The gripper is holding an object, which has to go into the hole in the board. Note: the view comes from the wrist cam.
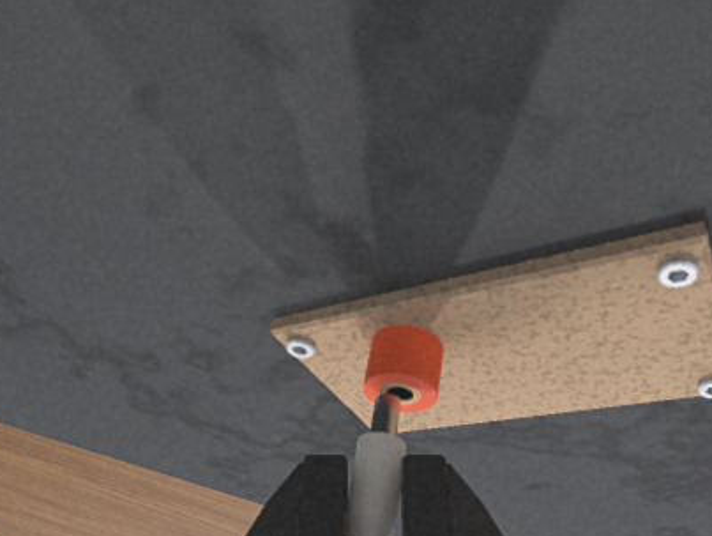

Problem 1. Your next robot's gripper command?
Shift the object 2 mm right. Then guide it straight in.
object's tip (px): (388, 397)
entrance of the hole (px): (400, 393)
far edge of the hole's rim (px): (398, 400)
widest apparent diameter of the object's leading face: 18 px
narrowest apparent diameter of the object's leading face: 9 px
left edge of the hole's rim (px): (386, 391)
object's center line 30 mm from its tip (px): (369, 532)
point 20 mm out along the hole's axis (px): (385, 480)
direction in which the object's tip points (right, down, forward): [0.13, -0.86, 0.50]
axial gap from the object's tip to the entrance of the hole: 1 mm
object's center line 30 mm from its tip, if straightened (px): (365, 532)
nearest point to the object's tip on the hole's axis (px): (399, 398)
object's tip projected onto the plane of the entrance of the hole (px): (389, 392)
